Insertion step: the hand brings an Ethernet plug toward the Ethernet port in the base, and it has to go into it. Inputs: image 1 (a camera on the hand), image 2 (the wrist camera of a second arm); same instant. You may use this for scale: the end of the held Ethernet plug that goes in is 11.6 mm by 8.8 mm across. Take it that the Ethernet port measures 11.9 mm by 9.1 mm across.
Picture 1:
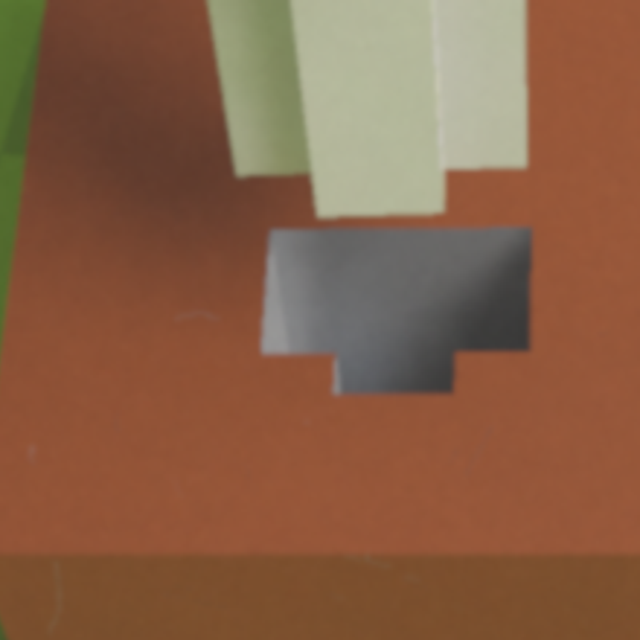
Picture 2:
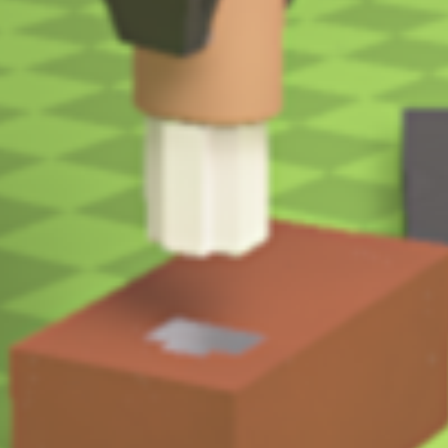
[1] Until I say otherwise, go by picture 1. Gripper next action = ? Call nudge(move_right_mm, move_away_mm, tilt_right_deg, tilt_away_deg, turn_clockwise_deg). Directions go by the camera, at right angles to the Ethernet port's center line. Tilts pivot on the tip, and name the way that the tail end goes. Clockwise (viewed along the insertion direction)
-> nudge(0.0, 0.0, 0, 0, 2)
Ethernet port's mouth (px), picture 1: [398, 289]
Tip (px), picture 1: [382, 111]
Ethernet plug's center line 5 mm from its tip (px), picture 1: [374, 21]
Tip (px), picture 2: [206, 240]
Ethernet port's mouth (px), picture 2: [206, 336]
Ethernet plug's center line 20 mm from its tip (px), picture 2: [207, 65]
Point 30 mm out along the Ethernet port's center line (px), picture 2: [207, 78]
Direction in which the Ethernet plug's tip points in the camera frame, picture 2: [0.01, 0.93, 0.37]
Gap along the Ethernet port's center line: 11.4 mm
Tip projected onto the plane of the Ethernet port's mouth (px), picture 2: [206, 336]
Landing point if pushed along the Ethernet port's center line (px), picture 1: [397, 289]
